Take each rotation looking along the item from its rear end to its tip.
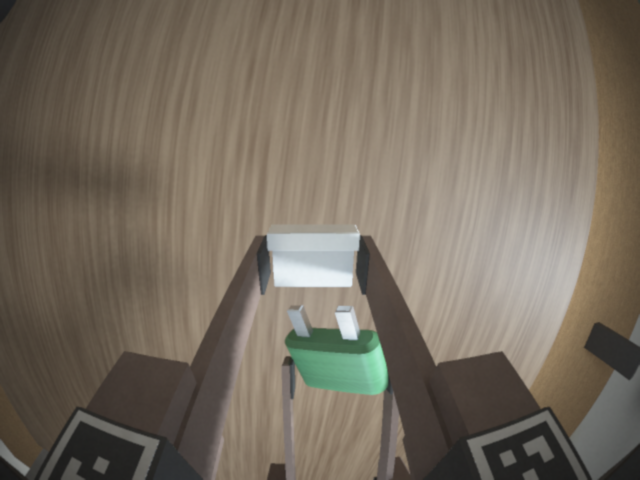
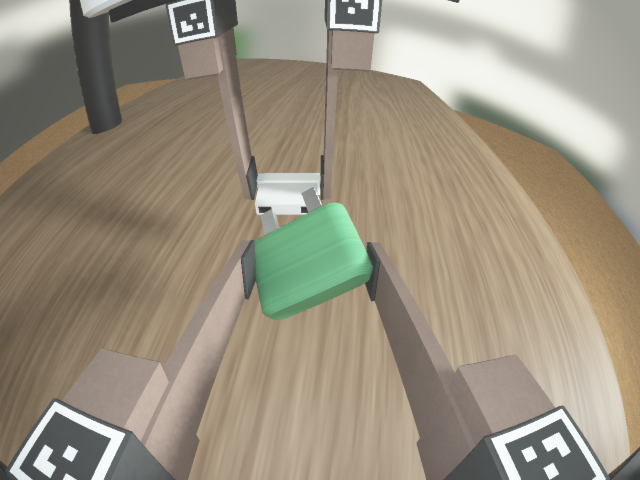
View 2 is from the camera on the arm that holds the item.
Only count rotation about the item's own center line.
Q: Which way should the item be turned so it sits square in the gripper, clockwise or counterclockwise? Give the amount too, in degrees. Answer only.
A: clockwise, 24 deg
